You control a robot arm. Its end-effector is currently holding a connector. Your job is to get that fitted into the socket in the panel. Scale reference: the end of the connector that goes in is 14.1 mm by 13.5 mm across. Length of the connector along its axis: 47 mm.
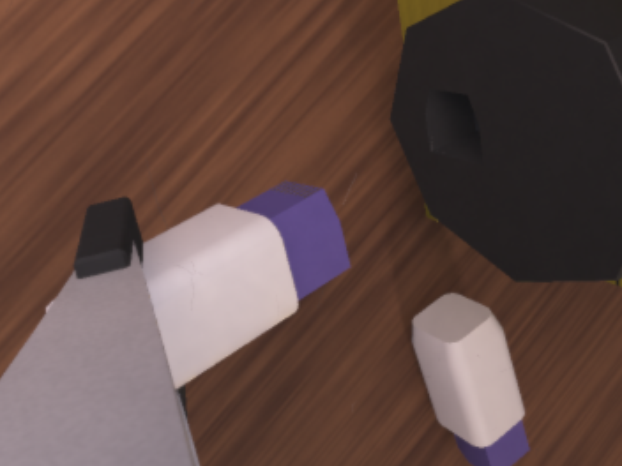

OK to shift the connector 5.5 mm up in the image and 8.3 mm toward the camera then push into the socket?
Not yet. That move goes the wrong way. Tilt the connector's tail end 4.3° up in the image and 5.2° away from the camera, pivoting on its tip. Roll it 3.1° clockwise, as seen from its tail end. Move the connector 5.5 mm up in the image and 8.3 mm away from the camera. Then slide it straight in.
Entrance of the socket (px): x=451, y=125
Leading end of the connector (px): x=314, y=221
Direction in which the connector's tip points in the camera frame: [0.81, -0.39, 0.44]
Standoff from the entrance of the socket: 42.6 mm
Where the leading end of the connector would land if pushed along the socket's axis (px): x=492, y=137
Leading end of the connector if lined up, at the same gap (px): x=279, y=202
